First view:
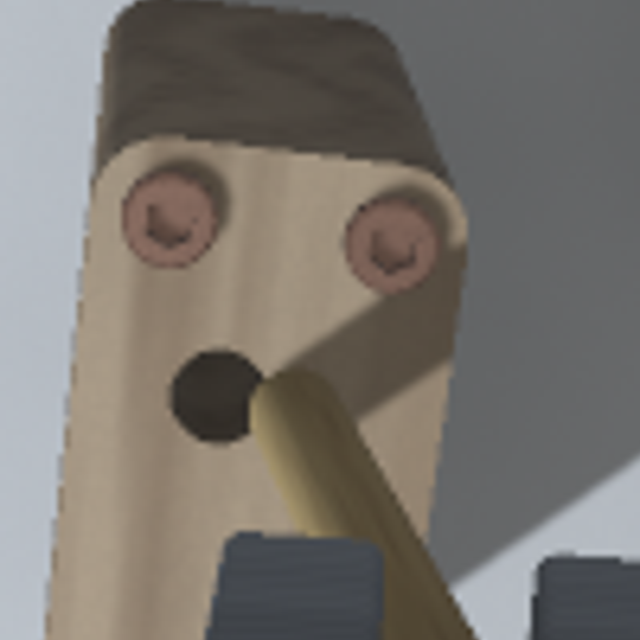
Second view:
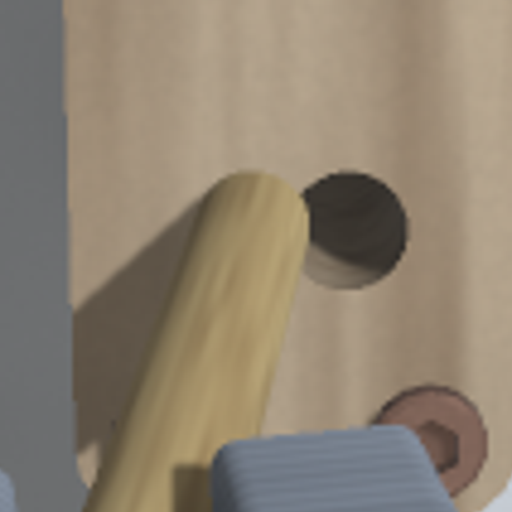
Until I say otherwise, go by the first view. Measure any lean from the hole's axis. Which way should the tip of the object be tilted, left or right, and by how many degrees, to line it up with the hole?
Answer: Right, 6 degrees

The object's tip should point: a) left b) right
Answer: b

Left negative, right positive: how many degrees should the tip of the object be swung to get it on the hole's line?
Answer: 6°

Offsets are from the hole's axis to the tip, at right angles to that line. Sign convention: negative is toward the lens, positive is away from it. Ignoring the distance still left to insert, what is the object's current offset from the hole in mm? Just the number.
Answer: 2

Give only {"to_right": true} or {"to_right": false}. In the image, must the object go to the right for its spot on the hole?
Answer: {"to_right": false}

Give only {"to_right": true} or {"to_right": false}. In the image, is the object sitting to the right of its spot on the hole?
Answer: {"to_right": true}
